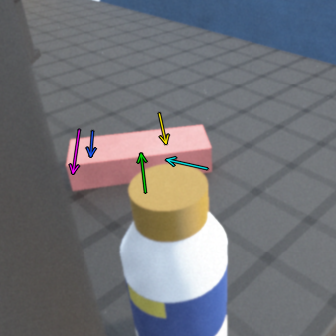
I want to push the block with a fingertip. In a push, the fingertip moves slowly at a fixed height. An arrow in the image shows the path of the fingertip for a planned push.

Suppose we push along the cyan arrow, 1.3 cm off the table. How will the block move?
It slides, and turns counterclockwise by about 15° (seen from above).
